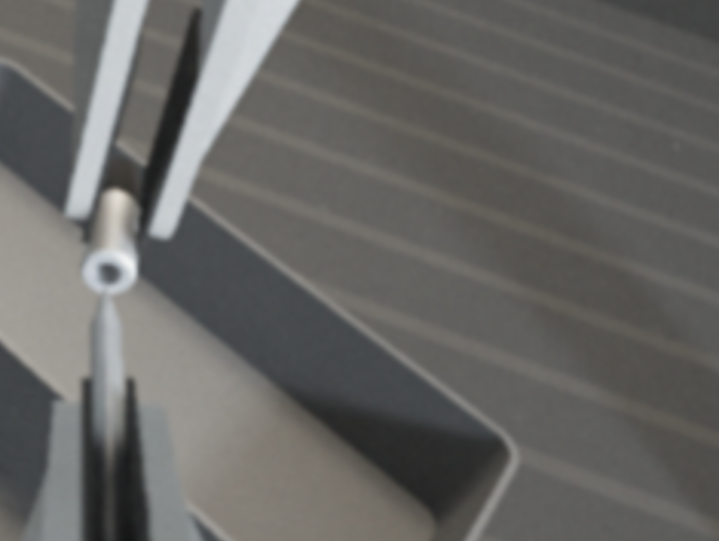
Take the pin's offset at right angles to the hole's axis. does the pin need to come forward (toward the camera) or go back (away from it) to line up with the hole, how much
back, 4.5 mm
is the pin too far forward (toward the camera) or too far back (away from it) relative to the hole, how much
too far forward, 4.5 mm
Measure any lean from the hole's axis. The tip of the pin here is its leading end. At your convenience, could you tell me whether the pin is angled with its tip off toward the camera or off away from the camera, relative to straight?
Toward
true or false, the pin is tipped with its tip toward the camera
true
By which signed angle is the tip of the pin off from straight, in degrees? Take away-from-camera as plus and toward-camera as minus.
-13°
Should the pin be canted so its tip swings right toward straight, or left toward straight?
Right
